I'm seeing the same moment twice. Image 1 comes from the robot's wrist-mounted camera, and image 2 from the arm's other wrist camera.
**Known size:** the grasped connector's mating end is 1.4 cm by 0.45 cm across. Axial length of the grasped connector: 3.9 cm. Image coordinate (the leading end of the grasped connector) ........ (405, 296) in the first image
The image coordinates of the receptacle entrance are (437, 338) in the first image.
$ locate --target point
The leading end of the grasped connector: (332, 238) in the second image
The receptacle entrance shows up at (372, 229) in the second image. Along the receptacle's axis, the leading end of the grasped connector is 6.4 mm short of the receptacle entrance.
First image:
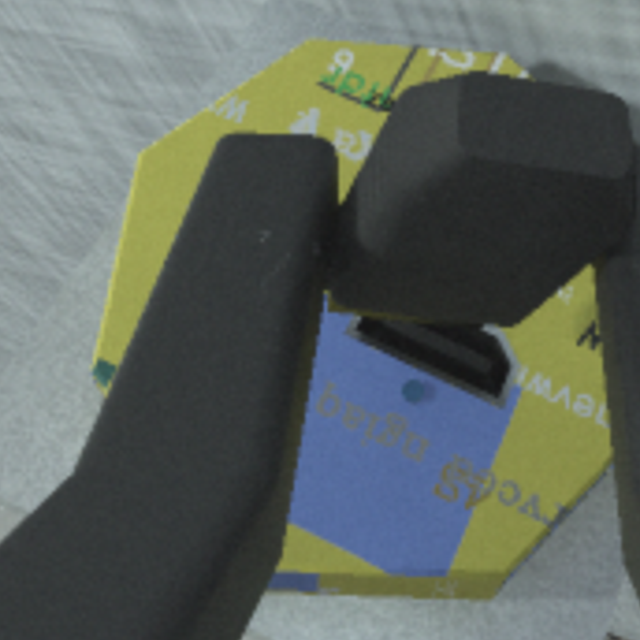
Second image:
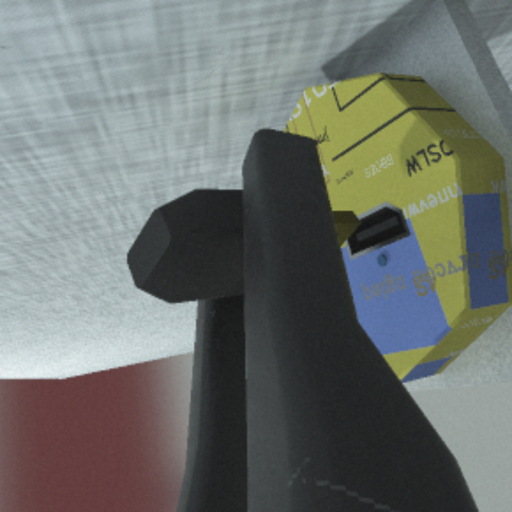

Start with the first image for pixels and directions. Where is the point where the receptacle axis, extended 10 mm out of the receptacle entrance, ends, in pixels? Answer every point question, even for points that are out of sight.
(447, 298)
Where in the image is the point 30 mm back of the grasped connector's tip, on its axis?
(504, 175)
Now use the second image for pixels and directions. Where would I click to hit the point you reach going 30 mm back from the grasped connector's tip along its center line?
(198, 245)
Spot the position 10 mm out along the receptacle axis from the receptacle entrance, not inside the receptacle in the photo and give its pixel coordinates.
(328, 233)
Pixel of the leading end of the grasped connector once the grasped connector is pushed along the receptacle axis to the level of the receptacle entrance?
(359, 236)
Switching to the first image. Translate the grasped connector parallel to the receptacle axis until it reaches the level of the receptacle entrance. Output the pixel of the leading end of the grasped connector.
(401, 322)
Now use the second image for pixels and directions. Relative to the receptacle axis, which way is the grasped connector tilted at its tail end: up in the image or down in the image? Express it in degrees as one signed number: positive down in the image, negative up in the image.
-1
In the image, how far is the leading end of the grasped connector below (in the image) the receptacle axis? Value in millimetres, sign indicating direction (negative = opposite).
0.9
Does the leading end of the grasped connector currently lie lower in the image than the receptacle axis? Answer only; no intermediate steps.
Yes
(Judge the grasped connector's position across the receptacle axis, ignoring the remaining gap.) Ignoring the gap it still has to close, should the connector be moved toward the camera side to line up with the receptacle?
Yes
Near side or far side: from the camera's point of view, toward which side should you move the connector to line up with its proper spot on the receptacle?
Near side
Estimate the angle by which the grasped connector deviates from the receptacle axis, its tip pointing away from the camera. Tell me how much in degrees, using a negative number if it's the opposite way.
11
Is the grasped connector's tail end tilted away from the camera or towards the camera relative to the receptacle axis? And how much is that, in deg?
Towards, 11°
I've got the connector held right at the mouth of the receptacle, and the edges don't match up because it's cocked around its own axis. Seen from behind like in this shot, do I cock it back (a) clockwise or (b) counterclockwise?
a
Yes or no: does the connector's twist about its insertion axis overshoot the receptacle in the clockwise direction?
No
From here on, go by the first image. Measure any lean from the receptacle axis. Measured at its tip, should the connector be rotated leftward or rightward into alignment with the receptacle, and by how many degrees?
Rightward, 10°
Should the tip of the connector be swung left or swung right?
It should be swung right.
